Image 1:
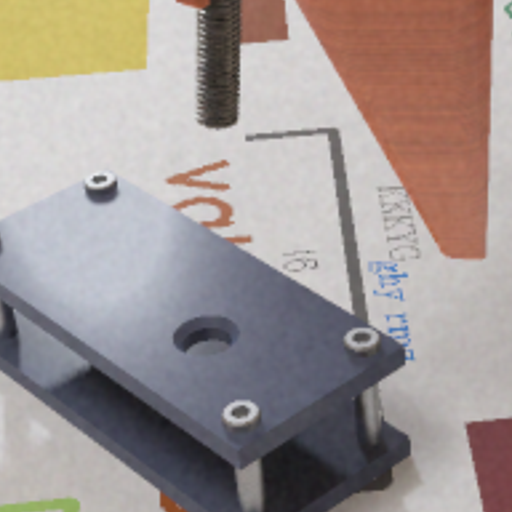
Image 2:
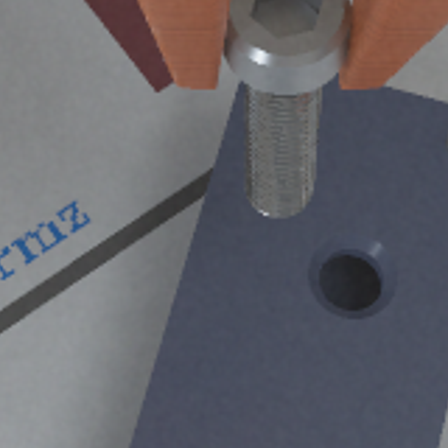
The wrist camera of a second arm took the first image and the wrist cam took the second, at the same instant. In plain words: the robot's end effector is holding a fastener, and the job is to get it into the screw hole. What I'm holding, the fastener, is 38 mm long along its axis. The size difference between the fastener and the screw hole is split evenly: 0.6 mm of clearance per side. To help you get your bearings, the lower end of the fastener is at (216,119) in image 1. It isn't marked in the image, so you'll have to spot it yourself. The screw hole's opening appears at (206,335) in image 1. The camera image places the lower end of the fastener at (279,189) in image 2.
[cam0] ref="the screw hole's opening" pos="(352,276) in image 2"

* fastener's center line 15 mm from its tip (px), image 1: (218,44)
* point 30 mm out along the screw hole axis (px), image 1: (185,200)
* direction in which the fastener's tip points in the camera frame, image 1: [-0.11, 0.78, 0.62]
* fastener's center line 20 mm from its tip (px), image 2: (282,103)
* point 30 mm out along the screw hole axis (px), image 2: (384,203)
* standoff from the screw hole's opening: 39 mm
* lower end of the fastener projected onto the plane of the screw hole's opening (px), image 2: (256,285)
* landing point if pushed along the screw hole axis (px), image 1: (240,295)
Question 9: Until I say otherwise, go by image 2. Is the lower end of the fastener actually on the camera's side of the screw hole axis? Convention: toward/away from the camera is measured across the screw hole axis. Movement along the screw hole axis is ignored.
yes
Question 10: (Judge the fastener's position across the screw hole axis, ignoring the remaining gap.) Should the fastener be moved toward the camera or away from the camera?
away from the camera
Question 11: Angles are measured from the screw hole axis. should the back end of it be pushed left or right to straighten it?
right
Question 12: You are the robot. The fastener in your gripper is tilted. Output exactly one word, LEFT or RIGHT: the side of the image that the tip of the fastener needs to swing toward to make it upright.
LEFT
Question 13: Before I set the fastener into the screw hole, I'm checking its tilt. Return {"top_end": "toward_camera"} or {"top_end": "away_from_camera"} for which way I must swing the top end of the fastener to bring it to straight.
{"top_end": "toward_camera"}
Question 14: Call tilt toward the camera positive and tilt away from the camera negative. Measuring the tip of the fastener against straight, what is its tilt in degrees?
+5.2°
